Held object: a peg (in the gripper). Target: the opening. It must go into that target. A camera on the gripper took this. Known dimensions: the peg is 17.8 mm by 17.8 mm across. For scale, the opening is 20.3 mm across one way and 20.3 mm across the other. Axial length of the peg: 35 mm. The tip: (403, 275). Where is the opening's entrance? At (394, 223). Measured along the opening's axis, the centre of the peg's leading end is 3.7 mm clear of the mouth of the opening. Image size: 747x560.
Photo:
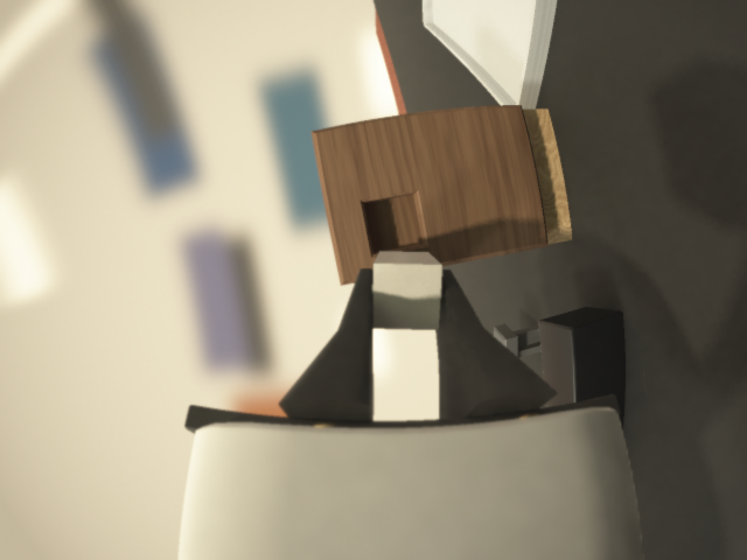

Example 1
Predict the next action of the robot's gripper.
Tilt the peg's rear end 4 degrees to the right, pivoting on its tip. Twist it 11 degrees anticlockwise, as seen from its rear end. Move the peg 3.0 mm to the left and 19.3 mm toward the top of the picture. Then guide it straight in.

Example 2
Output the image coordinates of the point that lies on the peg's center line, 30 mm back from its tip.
(406, 293)

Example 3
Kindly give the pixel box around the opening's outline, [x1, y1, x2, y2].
[363, 192, 425, 254]

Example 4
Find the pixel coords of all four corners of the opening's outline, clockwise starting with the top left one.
(363, 201), (416, 192), (425, 245), (373, 254)

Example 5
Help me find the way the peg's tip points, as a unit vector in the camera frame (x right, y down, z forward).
[0.06, -0.17, 0.98]

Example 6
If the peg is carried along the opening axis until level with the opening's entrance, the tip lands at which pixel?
(402, 274)
